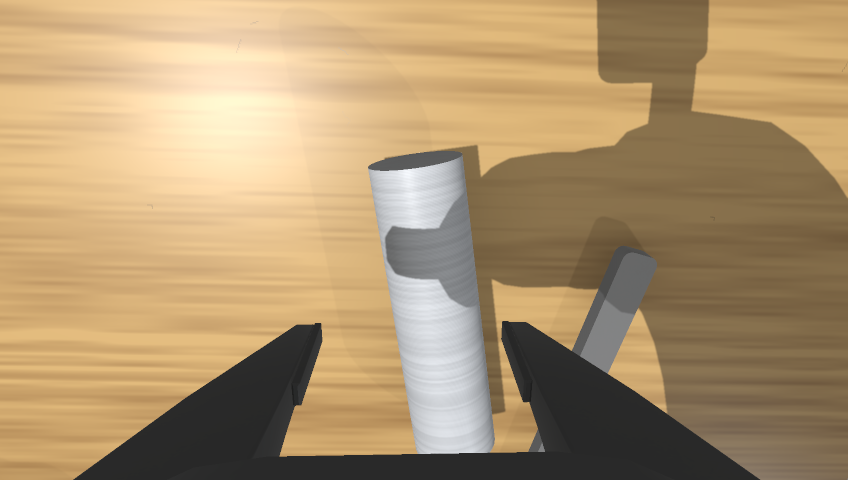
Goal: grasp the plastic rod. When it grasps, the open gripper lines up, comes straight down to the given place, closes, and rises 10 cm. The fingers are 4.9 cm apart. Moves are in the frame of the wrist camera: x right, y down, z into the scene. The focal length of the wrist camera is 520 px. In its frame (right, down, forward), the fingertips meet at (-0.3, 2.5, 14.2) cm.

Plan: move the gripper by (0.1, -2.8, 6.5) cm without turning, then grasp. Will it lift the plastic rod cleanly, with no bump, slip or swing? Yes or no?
Yes

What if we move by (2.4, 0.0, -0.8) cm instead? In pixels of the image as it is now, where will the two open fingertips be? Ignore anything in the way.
(407, 337) and (597, 335)
